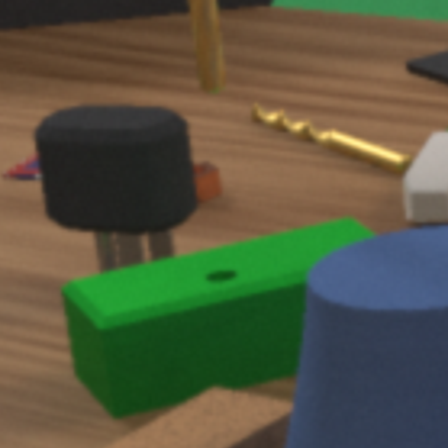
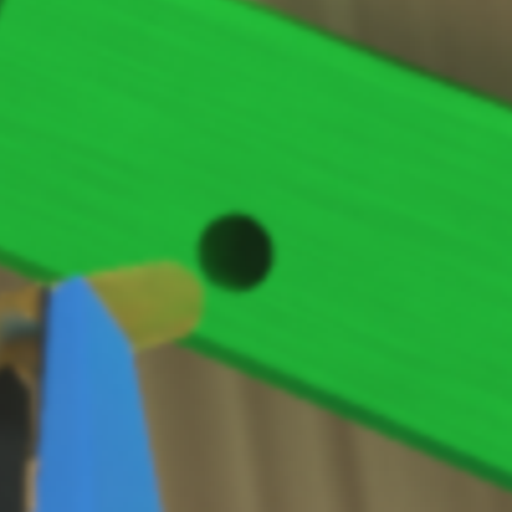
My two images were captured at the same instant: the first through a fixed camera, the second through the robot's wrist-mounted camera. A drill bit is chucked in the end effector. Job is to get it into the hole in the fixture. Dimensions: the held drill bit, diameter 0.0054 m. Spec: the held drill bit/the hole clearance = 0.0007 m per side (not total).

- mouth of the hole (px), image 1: (221, 276)
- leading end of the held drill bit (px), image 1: (213, 89)
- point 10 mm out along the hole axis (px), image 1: (215, 230)
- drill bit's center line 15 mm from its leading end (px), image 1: (204, 15)
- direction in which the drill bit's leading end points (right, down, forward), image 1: [0.11, 0.93, 0.35]
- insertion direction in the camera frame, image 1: [0.11, 0.92, 0.38]
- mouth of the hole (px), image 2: (235, 253)
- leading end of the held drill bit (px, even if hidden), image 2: (167, 300)
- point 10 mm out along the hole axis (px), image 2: (209, 259)
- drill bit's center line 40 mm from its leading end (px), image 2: (13, 339)
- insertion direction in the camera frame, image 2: [0.28, 0.12, 0.95]
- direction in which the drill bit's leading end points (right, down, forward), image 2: [0.26, 0.14, 0.96]
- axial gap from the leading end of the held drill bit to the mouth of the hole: 38.9 mm
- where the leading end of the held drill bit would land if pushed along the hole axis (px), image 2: (275, 266)
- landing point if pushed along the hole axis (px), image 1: (237, 271)
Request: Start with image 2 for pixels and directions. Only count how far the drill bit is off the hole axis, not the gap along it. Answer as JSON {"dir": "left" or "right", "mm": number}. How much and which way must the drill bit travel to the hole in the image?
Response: {"dir": "left", "mm": 3.4}
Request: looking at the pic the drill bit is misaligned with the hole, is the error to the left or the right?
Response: to the right
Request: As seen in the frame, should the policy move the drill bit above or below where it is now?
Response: Above
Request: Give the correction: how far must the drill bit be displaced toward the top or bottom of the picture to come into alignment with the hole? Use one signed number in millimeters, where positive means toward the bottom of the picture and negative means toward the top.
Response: -1.1 mm
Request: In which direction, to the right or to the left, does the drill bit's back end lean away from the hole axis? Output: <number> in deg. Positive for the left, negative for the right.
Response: -1
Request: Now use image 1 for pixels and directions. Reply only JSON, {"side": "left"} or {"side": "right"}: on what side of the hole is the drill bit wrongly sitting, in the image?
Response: {"side": "right"}
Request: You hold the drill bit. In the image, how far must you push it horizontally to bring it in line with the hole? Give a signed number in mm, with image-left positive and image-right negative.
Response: +3.3 mm
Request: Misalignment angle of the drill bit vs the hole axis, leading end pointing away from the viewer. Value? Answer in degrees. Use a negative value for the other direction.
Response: -2
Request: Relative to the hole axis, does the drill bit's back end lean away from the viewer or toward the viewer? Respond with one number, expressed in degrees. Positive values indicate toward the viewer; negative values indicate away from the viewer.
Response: -2
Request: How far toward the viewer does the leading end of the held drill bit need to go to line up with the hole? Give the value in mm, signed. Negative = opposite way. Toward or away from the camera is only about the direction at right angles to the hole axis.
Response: 1.3
